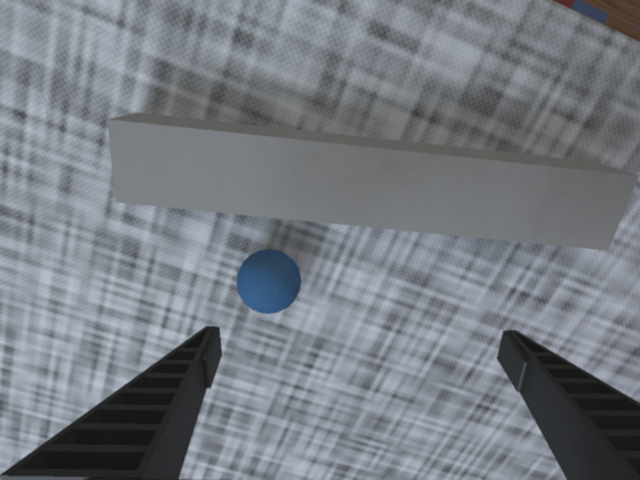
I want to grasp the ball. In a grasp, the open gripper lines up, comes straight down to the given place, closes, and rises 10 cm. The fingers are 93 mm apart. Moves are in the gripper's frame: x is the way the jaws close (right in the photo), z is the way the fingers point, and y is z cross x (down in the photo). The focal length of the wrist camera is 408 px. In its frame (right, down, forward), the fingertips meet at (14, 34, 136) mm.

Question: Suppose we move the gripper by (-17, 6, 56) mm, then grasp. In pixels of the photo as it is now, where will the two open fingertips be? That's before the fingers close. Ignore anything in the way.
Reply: (212, 277) and (411, 280)

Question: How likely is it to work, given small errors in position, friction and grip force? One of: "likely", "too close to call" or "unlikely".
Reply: too close to call
